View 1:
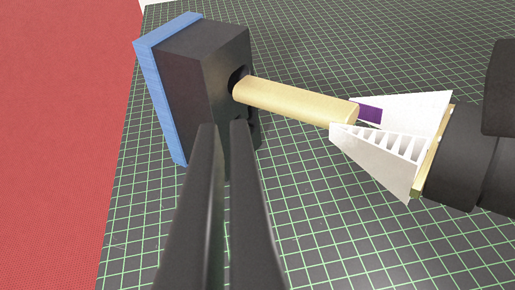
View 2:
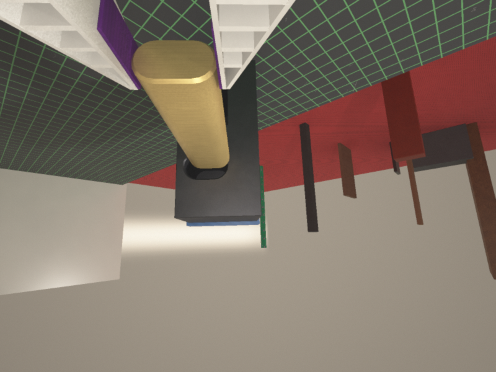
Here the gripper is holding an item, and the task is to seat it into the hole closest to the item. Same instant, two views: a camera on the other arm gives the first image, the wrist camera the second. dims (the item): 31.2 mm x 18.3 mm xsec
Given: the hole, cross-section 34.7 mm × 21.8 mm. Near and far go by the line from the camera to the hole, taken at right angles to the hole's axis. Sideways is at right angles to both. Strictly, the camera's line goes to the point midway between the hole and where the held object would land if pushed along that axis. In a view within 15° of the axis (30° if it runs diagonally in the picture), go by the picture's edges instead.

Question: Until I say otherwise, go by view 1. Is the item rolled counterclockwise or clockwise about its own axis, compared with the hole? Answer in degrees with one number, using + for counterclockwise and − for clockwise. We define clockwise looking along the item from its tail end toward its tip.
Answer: 0
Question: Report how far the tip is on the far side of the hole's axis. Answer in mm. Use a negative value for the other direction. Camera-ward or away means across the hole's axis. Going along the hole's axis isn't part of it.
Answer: 0.0
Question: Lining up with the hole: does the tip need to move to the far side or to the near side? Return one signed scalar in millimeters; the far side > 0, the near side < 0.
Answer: 0.0
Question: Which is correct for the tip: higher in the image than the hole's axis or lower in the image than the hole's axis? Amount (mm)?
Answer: lower, 6.4 mm
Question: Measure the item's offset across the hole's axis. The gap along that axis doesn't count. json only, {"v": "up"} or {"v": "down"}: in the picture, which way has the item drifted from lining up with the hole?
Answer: {"v": "down"}
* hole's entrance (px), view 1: [239, 79]
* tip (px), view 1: [241, 87]
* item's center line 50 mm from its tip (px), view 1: [288, 100]
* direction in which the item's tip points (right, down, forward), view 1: [-0.83, -0.31, 0.47]
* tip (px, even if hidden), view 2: [209, 157]
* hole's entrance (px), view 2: [205, 165]
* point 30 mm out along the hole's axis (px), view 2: [199, 152]
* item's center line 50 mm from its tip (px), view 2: [199, 130]
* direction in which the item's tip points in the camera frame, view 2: [-0.03, 0.21, 0.98]
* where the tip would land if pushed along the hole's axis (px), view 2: [210, 159]
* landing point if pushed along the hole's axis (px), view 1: [237, 86]
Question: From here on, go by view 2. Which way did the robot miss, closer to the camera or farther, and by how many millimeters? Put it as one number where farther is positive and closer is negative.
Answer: +3.2 mm
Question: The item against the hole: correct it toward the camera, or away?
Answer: toward the camera
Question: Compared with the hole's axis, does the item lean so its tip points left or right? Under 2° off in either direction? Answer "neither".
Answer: neither
